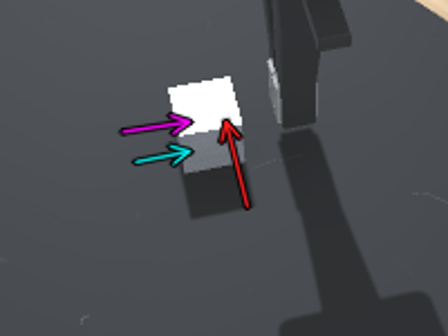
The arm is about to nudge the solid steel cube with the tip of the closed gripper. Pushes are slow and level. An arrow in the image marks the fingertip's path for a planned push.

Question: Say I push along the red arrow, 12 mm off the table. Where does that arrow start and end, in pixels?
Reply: From (247, 207) to (226, 121)

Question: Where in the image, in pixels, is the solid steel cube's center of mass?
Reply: (207, 125)

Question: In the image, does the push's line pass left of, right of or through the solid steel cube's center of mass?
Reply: Right of it

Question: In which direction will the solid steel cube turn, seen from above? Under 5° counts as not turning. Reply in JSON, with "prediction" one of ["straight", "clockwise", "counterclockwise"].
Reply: {"prediction": "counterclockwise"}
